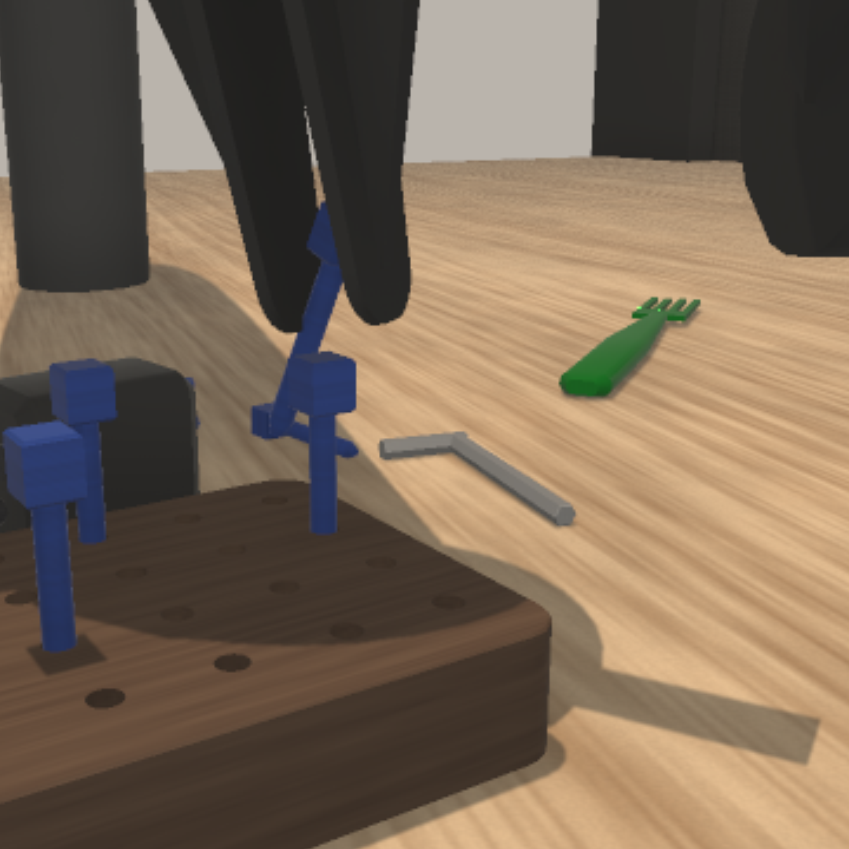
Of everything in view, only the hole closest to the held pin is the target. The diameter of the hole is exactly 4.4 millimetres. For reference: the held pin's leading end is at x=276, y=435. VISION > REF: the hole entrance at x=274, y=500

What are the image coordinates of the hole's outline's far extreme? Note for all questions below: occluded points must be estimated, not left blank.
x=274, y=495
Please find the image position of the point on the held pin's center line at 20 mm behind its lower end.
x=314, y=322
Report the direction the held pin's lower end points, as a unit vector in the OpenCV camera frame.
[-0.31, 0.88, 0.35]
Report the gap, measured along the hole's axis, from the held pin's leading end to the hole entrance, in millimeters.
10.7
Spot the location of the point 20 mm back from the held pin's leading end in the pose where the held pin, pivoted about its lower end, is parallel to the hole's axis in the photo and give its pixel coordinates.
x=272, y=313
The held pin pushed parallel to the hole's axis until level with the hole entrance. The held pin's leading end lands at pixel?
x=277, y=497
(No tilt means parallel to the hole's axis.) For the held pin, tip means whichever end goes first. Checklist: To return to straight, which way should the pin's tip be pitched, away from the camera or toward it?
The tip should be pitched 7° toward the camera.
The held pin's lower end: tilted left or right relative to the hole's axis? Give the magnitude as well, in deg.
19° left
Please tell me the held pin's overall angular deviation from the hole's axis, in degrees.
20
